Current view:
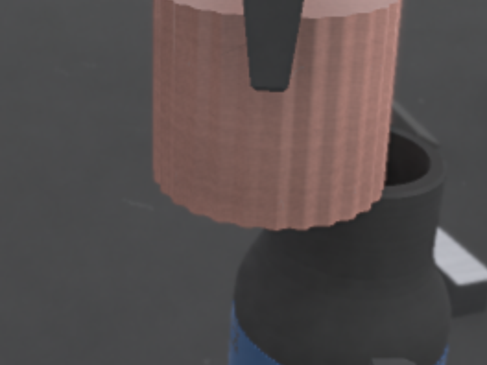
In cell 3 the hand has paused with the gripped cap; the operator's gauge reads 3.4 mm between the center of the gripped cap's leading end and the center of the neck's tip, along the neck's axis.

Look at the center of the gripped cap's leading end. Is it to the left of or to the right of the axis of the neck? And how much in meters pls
Left, 0.015 m
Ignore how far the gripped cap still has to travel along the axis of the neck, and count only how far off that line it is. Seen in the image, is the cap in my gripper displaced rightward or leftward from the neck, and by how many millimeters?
Leftward, 15 mm
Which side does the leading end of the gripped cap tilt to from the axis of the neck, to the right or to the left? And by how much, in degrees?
Right, 2 degrees
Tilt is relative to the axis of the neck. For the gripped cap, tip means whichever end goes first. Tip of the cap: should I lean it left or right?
Left.
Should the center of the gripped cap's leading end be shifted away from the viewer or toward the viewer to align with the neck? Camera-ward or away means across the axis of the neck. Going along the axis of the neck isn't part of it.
Away
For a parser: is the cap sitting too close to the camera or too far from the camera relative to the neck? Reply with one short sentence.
It is too close to the camera.
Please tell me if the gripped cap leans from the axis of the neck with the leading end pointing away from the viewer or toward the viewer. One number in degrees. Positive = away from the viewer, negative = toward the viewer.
-2
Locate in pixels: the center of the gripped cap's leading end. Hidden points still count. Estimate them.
x=266, y=172
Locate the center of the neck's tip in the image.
x=357, y=152
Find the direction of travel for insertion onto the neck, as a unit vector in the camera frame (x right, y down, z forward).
[-0.03, 0.94, 0.33]
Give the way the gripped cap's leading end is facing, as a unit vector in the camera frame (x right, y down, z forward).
[-0.01, 0.95, 0.30]
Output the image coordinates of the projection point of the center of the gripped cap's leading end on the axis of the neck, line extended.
x=359, y=134
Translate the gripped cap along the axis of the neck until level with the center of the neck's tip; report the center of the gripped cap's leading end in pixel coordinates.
x=264, y=191
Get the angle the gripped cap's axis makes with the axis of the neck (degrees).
2 degrees
